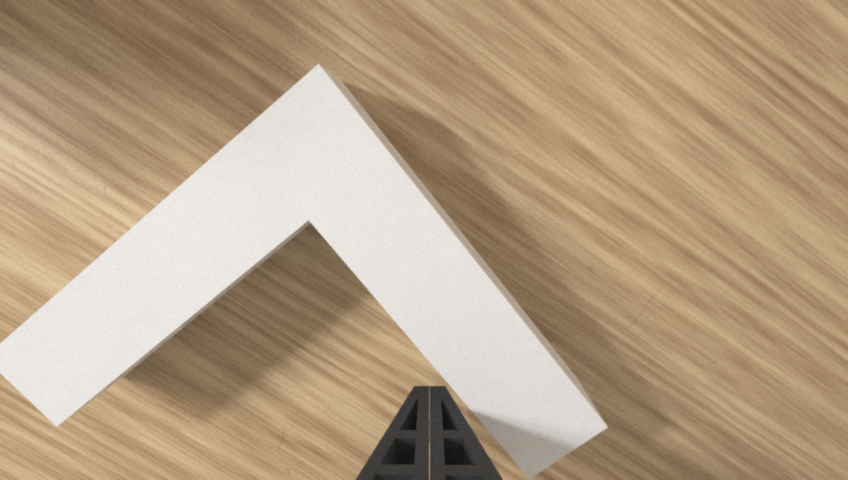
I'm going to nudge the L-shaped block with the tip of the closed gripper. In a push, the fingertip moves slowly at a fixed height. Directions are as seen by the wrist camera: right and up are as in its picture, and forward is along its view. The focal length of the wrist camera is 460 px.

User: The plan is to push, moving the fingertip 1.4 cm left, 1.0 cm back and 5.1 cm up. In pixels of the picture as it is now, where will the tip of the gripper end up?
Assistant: (378, 238)

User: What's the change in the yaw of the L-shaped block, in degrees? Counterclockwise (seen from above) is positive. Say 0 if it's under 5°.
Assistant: 21

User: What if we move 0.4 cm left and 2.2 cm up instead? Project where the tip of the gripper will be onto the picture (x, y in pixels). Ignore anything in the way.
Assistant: (416, 334)
